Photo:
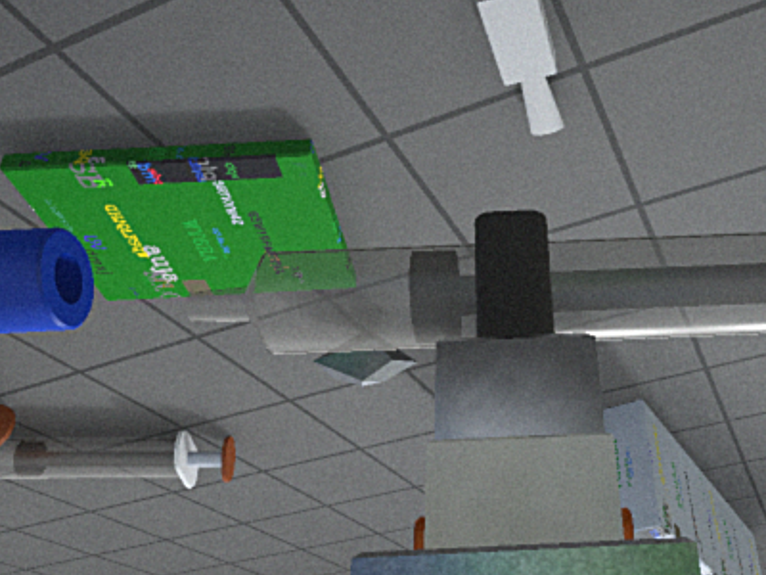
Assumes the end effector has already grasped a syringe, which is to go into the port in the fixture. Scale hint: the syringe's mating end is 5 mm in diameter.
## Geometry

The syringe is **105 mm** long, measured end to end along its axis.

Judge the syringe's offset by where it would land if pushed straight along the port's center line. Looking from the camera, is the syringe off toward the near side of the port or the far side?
Far side
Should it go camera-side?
Yes.
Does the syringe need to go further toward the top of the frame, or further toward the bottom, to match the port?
Further toward the top
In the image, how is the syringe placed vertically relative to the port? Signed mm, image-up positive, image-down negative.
-4.5 mm
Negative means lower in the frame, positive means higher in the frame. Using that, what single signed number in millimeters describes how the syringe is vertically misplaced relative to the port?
-4.5 mm
